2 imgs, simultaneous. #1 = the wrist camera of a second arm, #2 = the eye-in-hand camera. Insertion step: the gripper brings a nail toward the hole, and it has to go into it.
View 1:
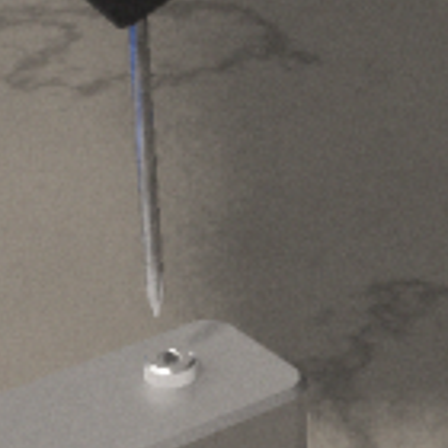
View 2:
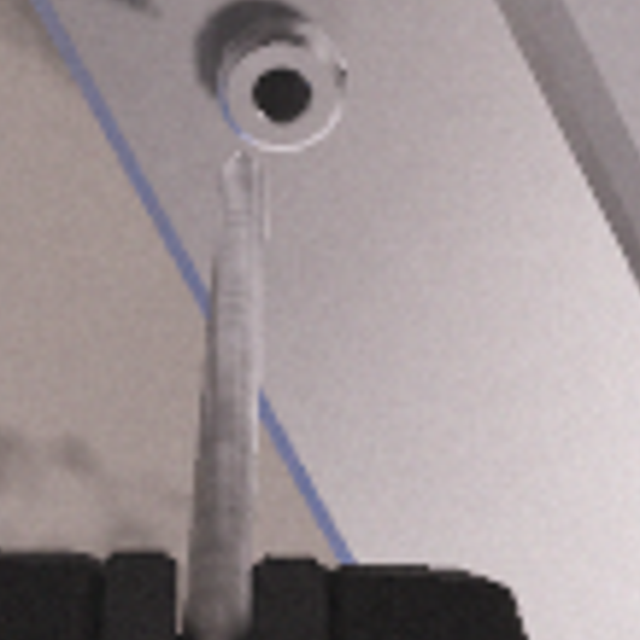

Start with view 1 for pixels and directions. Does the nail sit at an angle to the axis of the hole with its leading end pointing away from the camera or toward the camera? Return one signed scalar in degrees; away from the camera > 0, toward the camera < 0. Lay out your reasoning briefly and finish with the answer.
If it were straight, the nail would be seen about 60° from end-on
It's seen about 61° from end-on
Its back end leans 61 - 60 = 1° away from the camera, so its leading end points toward the camera
=> -1
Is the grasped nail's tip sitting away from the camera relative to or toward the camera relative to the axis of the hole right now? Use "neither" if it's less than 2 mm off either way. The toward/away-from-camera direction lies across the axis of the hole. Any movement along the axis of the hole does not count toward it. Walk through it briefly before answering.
View 1: leading end at (156, 316), hole at (169, 357)
View 2: leading end at (245, 152), hole at (281, 95)
Let g be the gap along the axis, d the offset away from view 1's camera, and s the offset to the right in view 1
s ≈ -1.2 mm
In view 1 it looks 4.1 mm out along the axis: 0.85 g + 0.52 d = 4.1
In view 2 it looks -1.5 mm across the axis (right is positive): -0.98 d + 0.17 s = -1.5
Solving: g = 4.0 mm, d = 1.3 mm
=> neither
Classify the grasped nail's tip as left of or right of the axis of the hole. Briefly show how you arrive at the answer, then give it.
Leading end at (156, 316), hole at (169, 357)
Gap along the axis ≈ 4.0 mm
Pushed straight in, it lands at (157, 350)
Its miss has a component of 11.7 px left
Scale that way ≈ 9.82 px/mm
Offset = 11.7 / 9.82 = 1.2 mm
=> Left
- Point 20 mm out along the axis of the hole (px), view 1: (162, 179)
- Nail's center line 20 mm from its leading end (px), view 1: (144, 133)
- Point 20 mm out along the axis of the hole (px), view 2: (288, 295)
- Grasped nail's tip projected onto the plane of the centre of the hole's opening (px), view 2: (245, 117)
